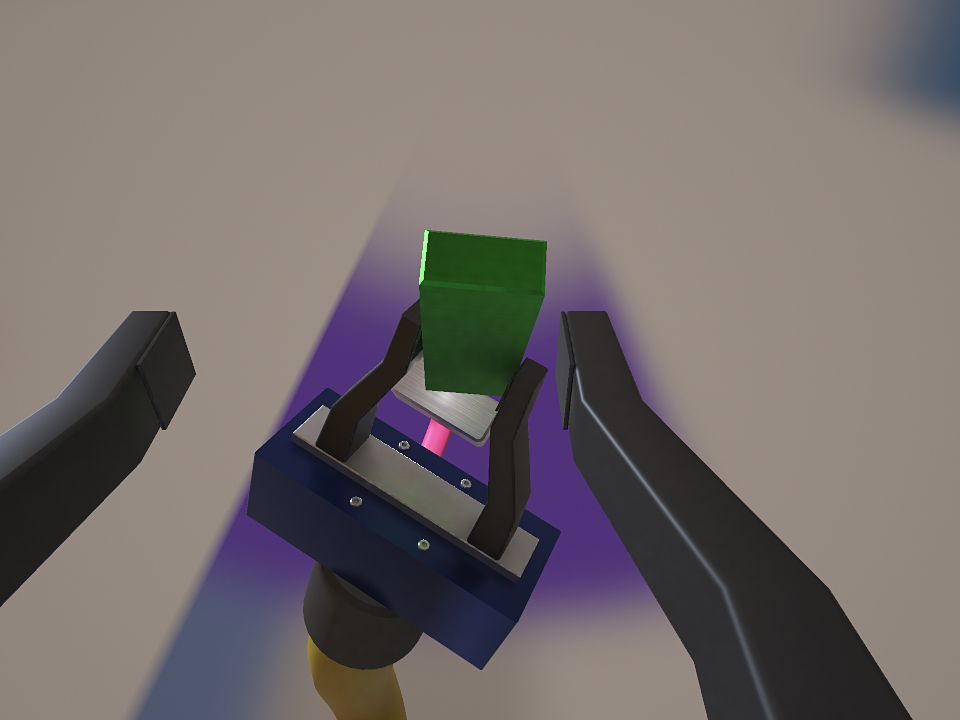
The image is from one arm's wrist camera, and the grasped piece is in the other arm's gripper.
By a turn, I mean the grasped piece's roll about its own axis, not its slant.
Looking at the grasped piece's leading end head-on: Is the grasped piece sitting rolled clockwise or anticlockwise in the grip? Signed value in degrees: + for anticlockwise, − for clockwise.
+27
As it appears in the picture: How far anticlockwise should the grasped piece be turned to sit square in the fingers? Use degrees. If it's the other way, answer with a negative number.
-27
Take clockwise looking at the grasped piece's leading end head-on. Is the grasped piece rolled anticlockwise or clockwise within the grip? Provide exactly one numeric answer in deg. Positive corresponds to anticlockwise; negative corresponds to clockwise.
+27
